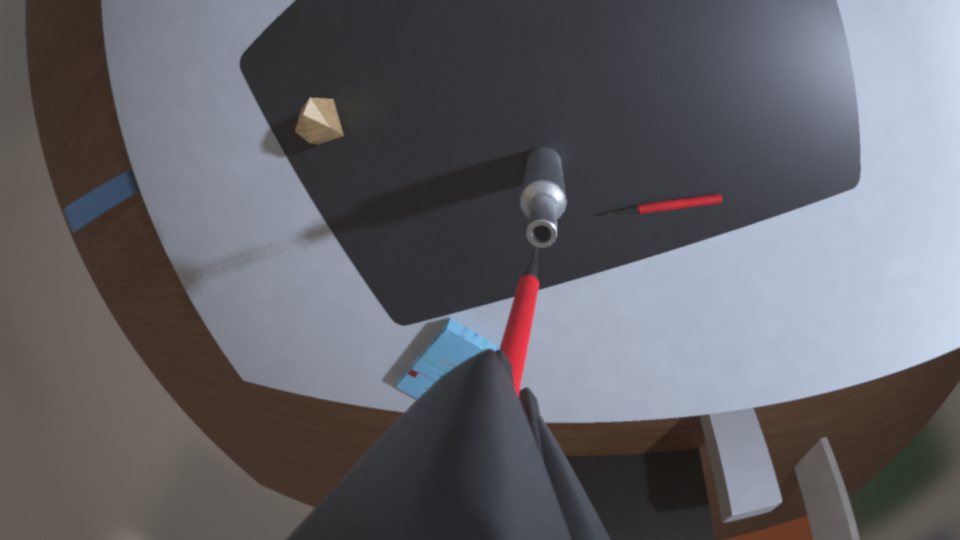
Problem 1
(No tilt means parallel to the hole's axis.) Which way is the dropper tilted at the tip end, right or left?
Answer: Right
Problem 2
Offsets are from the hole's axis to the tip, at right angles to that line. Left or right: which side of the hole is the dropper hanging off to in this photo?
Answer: left
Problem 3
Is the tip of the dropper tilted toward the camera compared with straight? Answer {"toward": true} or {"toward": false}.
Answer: {"toward": false}
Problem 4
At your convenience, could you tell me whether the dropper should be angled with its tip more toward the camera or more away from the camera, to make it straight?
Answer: Toward
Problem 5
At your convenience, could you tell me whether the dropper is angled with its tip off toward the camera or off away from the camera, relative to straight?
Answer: Away
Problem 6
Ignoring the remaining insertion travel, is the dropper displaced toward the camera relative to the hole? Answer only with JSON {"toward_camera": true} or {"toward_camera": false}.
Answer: {"toward_camera": false}
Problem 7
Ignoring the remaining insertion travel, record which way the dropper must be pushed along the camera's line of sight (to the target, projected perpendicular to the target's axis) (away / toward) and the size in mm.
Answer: Toward, 1.1 mm
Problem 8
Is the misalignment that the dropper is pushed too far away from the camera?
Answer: Yes
